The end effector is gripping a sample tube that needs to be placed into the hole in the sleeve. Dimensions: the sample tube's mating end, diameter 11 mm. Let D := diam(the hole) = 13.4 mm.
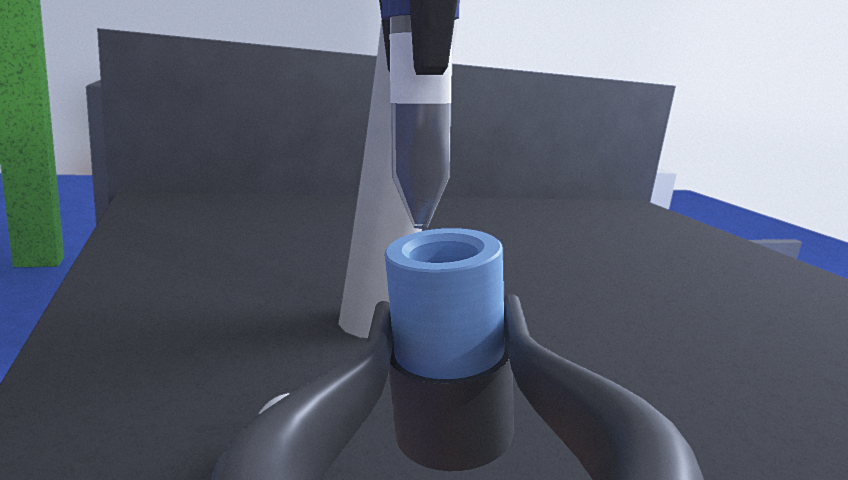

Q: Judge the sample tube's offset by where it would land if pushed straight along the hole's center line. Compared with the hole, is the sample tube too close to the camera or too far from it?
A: Too far
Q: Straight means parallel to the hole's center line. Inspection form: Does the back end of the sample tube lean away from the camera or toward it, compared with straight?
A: The back end leans 5° away from the camera.
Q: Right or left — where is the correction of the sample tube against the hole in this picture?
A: Right
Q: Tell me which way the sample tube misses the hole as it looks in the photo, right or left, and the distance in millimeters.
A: Left, 4.1 millimeters
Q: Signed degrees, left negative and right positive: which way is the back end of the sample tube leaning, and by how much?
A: +4°
